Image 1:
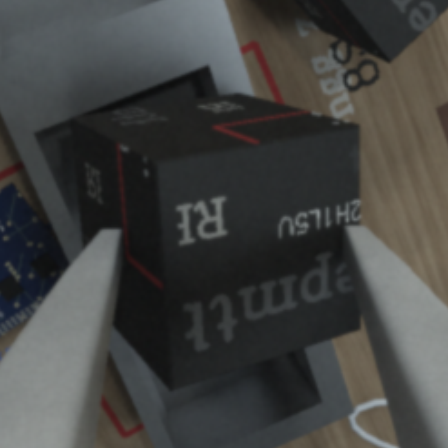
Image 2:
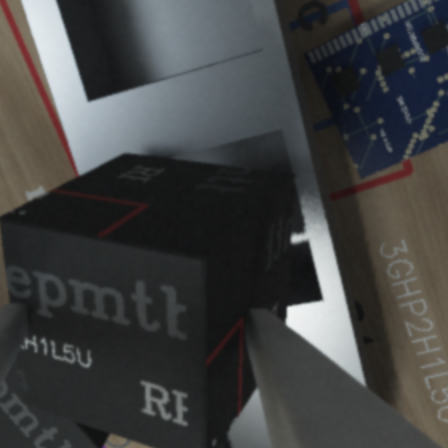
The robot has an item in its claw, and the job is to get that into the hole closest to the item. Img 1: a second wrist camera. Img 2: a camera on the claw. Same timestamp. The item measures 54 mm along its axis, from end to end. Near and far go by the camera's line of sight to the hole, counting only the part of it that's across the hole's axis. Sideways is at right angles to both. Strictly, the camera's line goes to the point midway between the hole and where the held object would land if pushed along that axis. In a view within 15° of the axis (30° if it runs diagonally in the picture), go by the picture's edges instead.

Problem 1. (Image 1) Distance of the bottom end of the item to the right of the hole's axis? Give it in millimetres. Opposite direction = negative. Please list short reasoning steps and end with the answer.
Leading end at [164, 192], hole at [153, 179]
Gap along the axis ≈ 10.0 mm
Pushed straight in, it lands at [158, 179]
Its miss has a component of 4.2 px to the right
Scale that way ≈ 3.53 px/mm
Offset = 4.2 / 3.53 = 1.2 mm
Answer: +1.2
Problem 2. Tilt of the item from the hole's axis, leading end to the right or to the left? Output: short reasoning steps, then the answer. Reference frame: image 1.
Leading end at [164, 192]
50 mm back along its center line: [258, 249]
If it were straight, that would be at [205, 279]
The difference has a component of 61.9 px to the right
At about 4.68 px/mm, that's 61.9 / 4.68 = 13.2 mm
Its back end leans asin(13.2 / 50) = 15° that way, so its leading end points to the left
Answer: left
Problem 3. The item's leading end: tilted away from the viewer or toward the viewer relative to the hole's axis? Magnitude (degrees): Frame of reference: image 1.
0°
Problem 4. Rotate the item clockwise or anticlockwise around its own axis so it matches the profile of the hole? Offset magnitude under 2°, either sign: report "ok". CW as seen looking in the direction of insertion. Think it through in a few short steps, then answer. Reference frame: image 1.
Across its leading end, its midline runs from [158, 106] to [170, 273]
Matched to the hole, that would run from [133, 113] to [192, 264]
So it's rolled about 17° clockwise
Answer: anticlockwise
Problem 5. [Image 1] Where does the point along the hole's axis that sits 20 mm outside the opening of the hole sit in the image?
[165, 206]
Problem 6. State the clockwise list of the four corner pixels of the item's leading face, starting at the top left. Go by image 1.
[71, 118], [236, 94], [243, 255], [88, 294]
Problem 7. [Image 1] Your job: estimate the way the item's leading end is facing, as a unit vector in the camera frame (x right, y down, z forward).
[-0.45, -0.19, 0.87]
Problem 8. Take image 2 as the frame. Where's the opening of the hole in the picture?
[216, 236]
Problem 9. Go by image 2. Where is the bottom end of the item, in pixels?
[205, 246]
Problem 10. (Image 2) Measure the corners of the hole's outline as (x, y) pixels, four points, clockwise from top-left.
[109, 173], [282, 129], [324, 301], [159, 330]
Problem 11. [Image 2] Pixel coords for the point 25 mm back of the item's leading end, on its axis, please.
[163, 284]
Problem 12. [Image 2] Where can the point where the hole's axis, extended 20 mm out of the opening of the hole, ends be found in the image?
[204, 260]
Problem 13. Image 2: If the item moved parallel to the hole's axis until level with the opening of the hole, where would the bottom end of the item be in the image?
[211, 235]
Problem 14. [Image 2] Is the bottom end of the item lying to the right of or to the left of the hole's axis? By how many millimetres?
1.3 mm left
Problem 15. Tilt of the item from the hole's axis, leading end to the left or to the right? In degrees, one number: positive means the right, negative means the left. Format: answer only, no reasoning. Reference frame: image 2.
+11
